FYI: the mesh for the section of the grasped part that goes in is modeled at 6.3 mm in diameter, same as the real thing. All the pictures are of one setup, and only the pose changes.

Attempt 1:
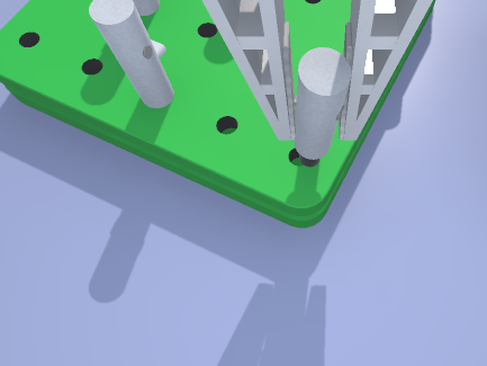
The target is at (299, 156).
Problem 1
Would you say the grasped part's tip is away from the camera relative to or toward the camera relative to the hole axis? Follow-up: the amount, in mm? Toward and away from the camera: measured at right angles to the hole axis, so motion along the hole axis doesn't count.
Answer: Toward, 0.8 mm
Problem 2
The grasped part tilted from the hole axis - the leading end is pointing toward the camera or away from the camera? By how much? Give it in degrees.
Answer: Away, 8 deg

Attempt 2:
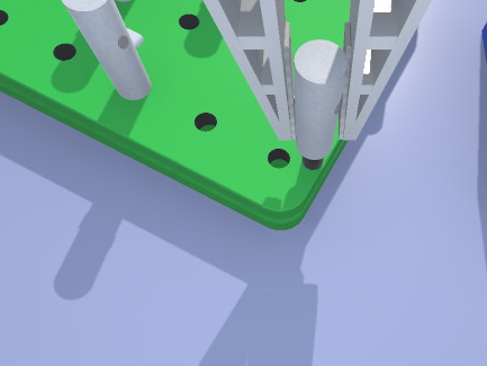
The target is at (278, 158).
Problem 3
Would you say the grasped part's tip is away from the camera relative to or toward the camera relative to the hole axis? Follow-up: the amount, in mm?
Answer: Toward, 0.4 mm
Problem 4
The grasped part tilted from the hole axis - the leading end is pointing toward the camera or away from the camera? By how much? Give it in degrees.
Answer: Away, 2 deg

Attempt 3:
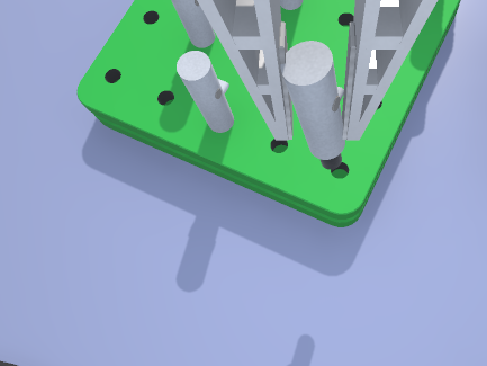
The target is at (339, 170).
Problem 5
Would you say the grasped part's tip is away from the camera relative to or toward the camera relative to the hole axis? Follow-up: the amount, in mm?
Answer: Toward, 8.9 mm
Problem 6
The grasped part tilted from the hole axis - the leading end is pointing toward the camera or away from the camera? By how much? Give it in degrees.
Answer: Toward, 2 deg
